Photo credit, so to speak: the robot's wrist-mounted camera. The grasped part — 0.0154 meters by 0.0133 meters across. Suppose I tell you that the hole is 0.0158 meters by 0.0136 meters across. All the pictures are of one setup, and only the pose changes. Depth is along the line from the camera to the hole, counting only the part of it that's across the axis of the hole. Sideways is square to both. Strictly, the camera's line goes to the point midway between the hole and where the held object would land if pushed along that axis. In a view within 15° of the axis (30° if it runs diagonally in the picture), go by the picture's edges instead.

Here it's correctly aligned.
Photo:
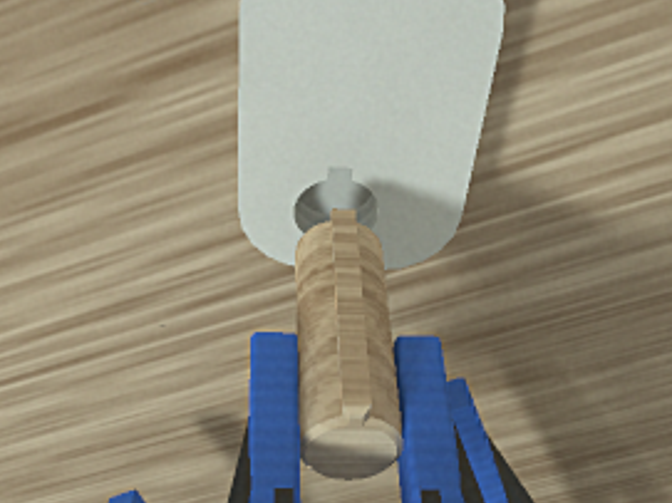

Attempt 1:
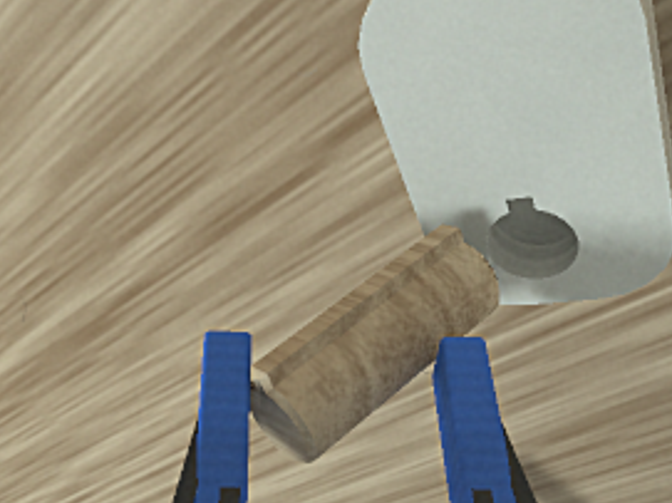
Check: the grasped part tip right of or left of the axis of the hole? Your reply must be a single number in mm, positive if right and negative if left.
-8.4

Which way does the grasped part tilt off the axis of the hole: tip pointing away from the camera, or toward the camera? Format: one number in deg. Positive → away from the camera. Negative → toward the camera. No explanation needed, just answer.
-2.7
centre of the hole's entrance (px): [531, 245]

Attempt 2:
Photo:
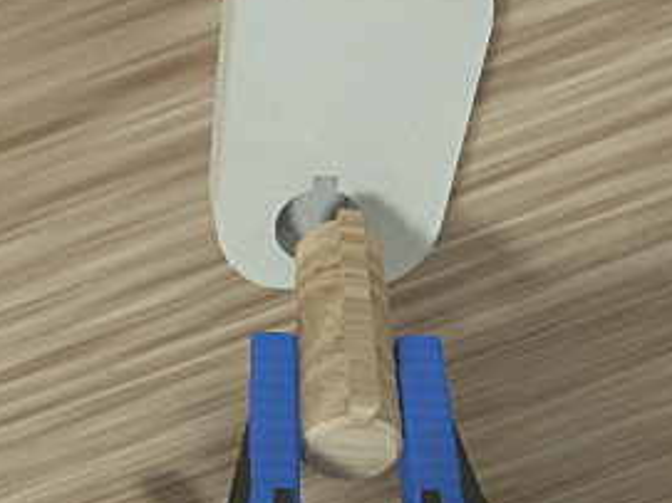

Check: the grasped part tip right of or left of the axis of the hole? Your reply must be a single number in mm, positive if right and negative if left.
1.8

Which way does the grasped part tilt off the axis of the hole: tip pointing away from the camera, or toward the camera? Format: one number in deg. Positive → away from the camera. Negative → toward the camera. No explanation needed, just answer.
-3.8
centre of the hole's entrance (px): [317, 226]

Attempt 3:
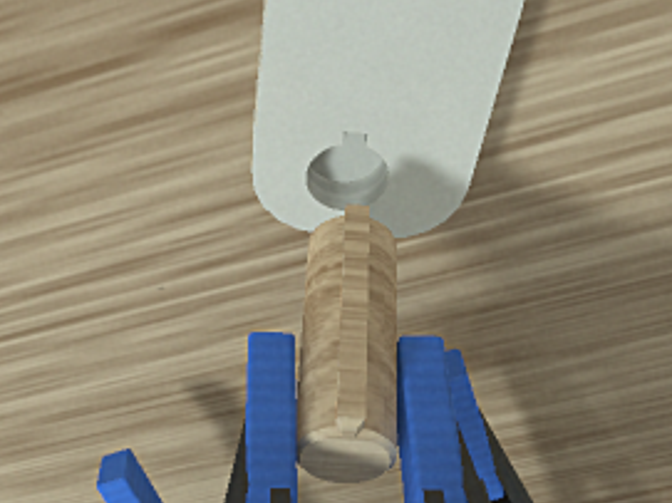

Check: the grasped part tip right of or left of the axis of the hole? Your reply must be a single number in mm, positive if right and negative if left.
0.0

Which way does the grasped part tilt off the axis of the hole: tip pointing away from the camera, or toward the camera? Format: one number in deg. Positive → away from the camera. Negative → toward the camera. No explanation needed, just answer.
-4.3
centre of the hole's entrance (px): [347, 178]

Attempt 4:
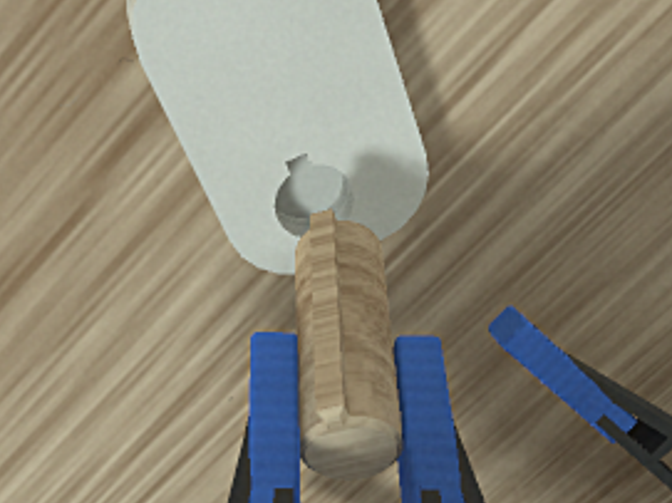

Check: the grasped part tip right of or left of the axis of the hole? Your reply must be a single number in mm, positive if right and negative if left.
0.0

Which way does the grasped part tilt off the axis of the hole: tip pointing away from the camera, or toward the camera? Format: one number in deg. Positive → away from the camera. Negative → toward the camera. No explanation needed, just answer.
-7.1
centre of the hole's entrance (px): [314, 202]

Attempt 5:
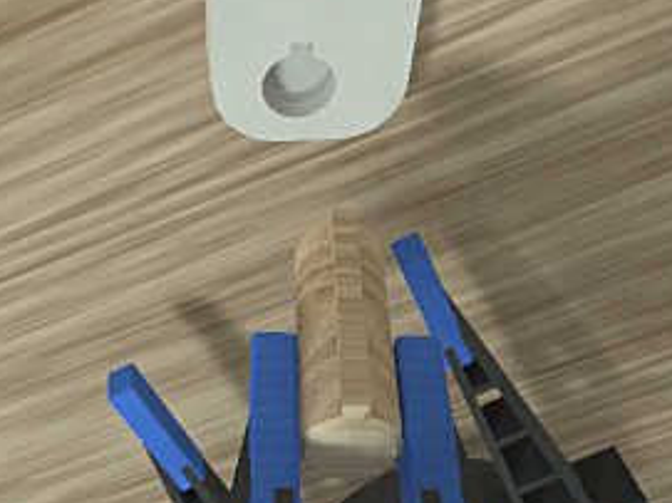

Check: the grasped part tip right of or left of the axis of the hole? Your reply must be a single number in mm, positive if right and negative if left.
0.0

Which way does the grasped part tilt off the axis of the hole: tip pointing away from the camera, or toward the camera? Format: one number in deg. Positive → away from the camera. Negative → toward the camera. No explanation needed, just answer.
4.7
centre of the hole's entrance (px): [299, 86]

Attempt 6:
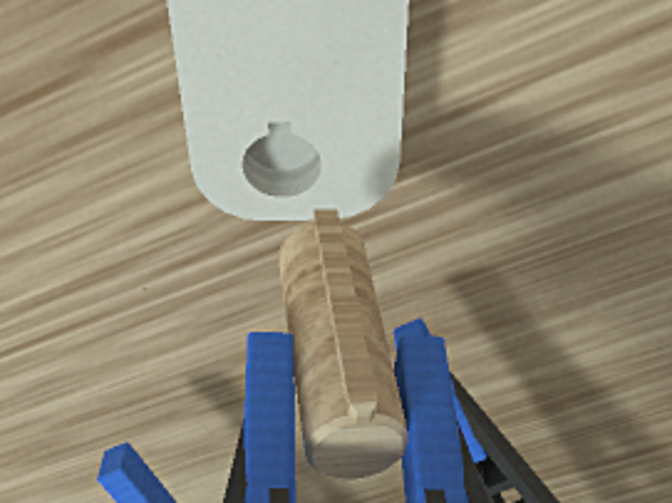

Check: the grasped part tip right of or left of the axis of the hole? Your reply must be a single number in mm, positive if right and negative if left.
6.0

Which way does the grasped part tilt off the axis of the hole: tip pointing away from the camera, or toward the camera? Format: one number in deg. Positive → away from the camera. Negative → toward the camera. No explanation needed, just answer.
0.5
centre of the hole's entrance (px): [281, 166]

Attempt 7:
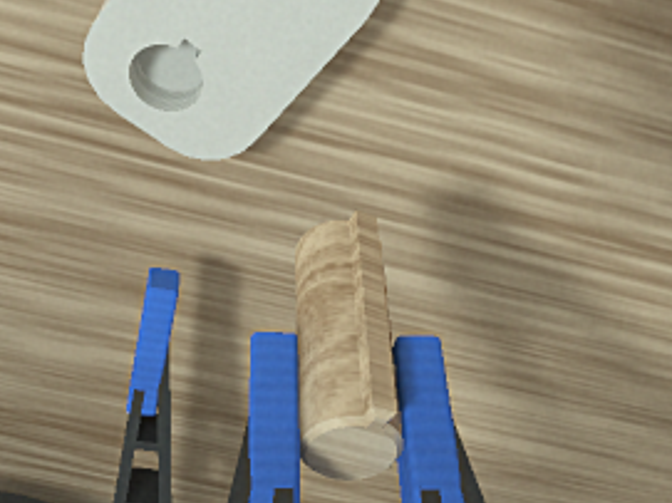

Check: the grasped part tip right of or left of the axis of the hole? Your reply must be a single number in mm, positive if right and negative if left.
33.8

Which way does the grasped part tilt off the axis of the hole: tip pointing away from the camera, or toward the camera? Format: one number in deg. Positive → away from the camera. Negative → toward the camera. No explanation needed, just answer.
-2.2
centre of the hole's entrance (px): [165, 78]
